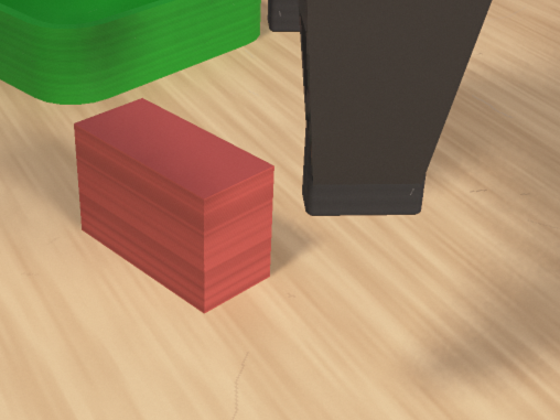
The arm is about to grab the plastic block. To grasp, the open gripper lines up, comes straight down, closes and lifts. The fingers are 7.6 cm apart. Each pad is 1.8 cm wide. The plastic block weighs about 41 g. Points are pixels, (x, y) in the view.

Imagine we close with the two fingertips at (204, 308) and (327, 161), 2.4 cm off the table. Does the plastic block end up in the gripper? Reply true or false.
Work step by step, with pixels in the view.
Way in: clear.
The fingers overlap it by 1.1 cm from their tips.
They meet a corner or a slope.
That's too steep for friction to hold.
Answer: false
